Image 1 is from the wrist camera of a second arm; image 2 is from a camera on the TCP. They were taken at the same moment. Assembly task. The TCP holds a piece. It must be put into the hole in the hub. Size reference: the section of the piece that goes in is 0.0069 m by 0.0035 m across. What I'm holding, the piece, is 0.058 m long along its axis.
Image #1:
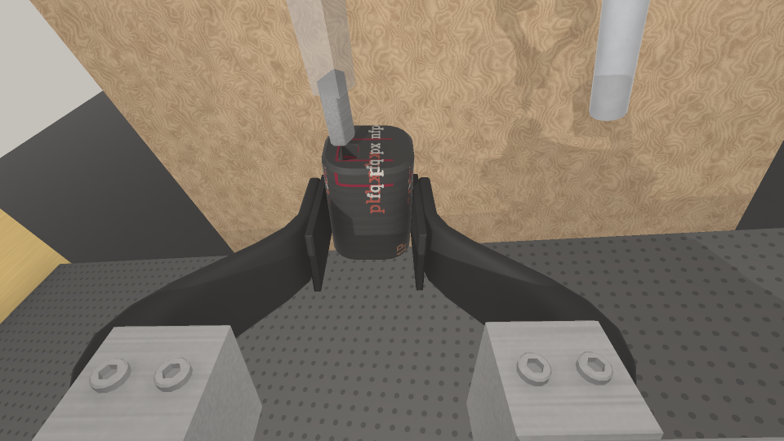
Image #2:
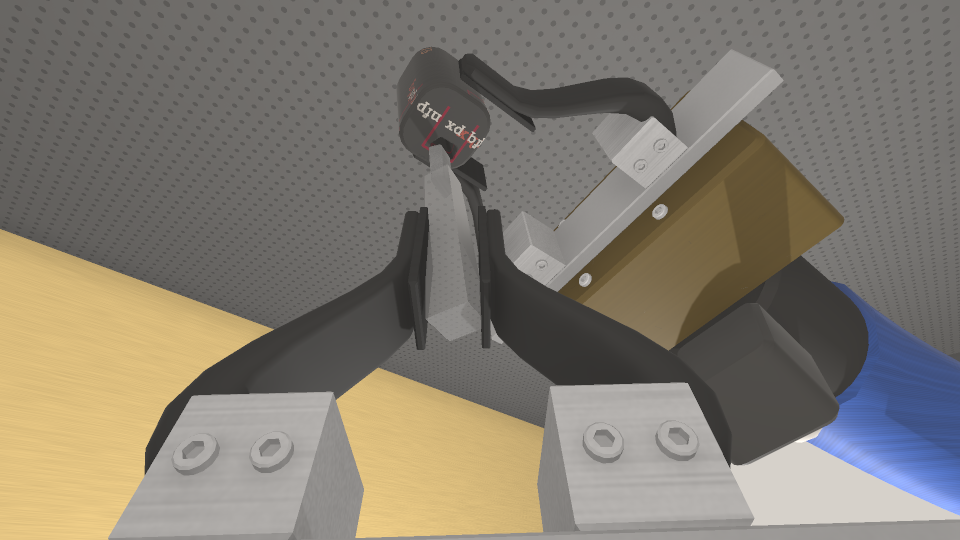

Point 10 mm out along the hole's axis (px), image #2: (448, 165)
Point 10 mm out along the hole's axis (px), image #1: (345, 112)
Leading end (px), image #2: (440, 152)
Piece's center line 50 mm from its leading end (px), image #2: (454, 291)
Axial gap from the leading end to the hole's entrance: 2.4 mm
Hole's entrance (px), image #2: (444, 148)

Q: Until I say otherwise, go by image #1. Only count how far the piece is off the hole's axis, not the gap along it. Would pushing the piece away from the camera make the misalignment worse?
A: Yes

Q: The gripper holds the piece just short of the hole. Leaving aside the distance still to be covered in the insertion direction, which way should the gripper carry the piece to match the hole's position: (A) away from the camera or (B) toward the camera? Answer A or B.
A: B

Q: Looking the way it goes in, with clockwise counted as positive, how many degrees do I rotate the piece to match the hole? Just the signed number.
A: -26

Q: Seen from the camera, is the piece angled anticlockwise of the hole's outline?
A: No
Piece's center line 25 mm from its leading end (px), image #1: (321, 26)
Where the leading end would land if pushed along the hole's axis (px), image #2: (439, 148)
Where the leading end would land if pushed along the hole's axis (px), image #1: (345, 148)

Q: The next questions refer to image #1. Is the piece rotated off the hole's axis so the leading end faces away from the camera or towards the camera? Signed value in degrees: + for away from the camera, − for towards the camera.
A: 0

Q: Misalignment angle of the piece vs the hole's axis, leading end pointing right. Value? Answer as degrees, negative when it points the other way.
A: 5

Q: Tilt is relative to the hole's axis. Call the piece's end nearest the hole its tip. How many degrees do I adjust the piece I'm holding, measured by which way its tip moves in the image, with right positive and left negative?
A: -5°
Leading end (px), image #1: (344, 139)
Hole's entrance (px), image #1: (349, 151)

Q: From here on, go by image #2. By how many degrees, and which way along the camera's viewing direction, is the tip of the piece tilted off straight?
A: 5° toward the camera

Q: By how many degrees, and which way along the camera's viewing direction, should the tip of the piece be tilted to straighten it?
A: 5° away from the camera
